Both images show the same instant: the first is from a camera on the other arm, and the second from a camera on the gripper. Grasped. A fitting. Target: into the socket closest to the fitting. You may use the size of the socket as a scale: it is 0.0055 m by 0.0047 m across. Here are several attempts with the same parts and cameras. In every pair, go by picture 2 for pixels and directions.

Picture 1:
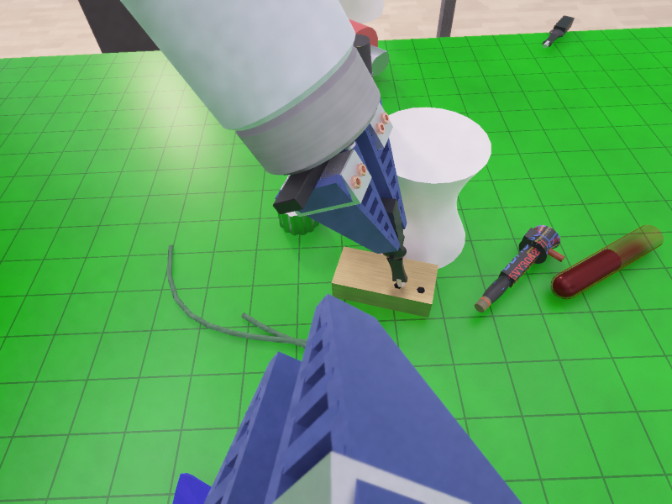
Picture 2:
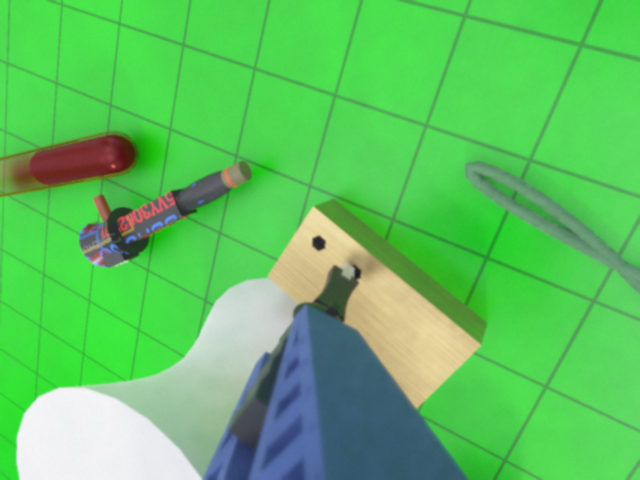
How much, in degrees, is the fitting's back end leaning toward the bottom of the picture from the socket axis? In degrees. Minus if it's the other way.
4.1

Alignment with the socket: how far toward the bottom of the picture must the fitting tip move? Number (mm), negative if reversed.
1.1

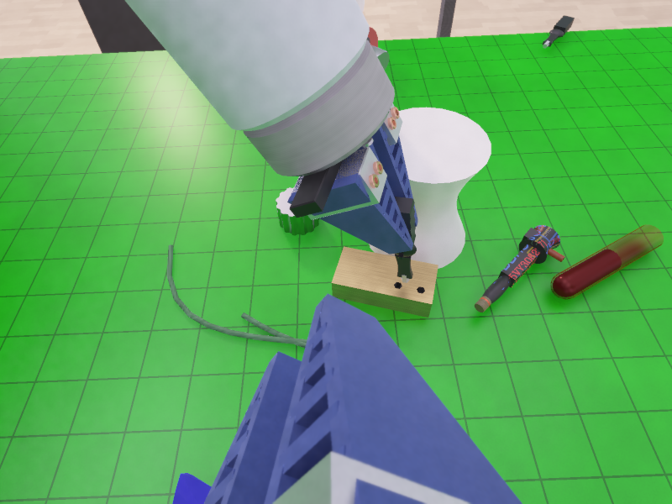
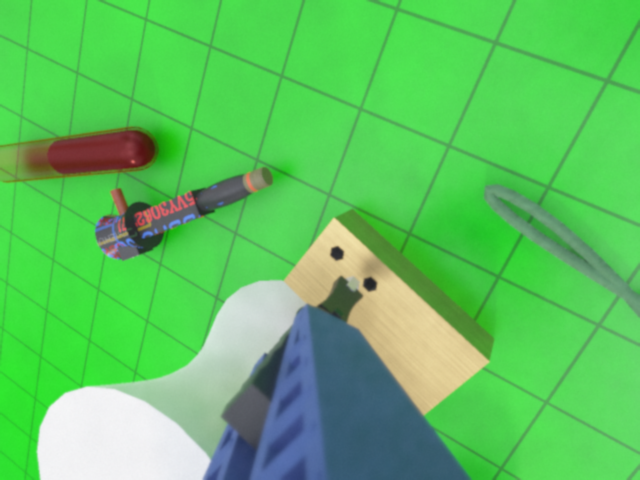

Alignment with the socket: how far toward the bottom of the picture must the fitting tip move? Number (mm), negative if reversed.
2.2
